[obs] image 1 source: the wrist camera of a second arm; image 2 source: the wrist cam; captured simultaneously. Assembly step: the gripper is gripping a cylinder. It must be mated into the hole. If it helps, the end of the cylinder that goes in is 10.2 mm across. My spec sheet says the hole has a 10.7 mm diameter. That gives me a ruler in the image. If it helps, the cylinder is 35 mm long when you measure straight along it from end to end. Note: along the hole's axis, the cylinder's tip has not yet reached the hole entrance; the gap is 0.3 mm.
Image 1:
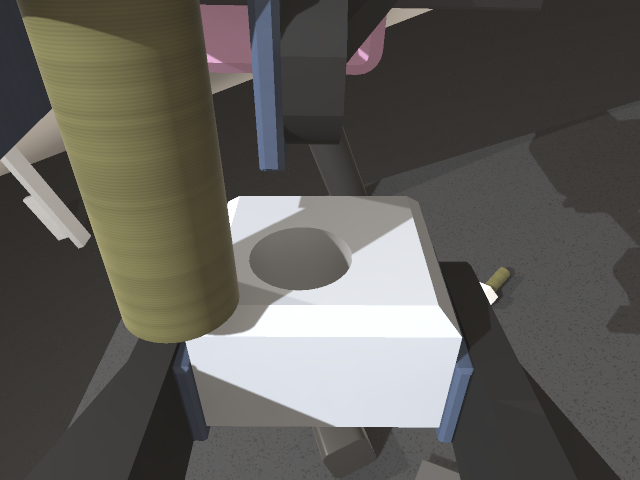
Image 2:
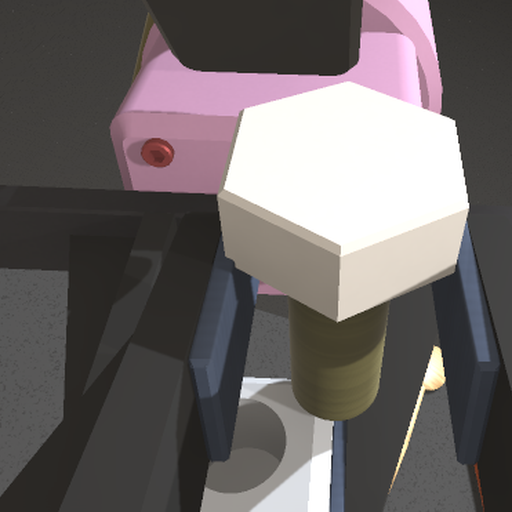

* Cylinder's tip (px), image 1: [183, 305]
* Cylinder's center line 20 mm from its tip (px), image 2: [340, 269]
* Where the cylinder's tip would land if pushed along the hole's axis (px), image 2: [335, 383]
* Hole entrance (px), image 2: [236, 443]
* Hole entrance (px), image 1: [300, 256]
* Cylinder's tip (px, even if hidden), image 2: [335, 381]
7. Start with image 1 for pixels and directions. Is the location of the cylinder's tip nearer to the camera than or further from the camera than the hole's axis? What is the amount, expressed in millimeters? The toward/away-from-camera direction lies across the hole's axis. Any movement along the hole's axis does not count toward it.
5.4 mm nearer
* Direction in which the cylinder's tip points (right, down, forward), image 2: [-0.04, 0.74, 0.67]
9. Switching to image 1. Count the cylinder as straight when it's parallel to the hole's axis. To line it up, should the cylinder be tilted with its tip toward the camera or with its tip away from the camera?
Tilt it 2° with its tip away from the camera.
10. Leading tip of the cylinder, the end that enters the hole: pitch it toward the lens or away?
Away
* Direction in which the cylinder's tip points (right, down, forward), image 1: [0.01, 0.83, 0.55]
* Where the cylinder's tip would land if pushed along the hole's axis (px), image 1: [183, 307]
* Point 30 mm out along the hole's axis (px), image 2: [204, 246]
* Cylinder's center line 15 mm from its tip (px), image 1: [147, 147]
